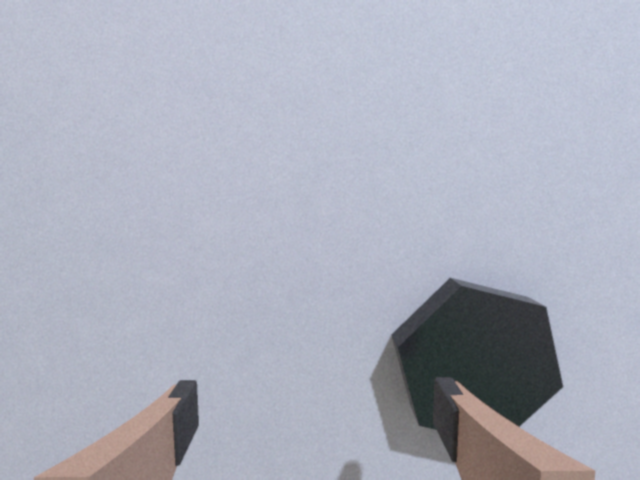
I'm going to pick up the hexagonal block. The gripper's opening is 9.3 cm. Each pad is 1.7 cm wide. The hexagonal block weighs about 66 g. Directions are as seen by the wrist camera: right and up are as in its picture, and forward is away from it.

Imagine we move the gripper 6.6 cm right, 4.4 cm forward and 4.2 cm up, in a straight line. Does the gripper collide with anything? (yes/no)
yes

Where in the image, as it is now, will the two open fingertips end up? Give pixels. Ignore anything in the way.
(356, 285) and (541, 284)
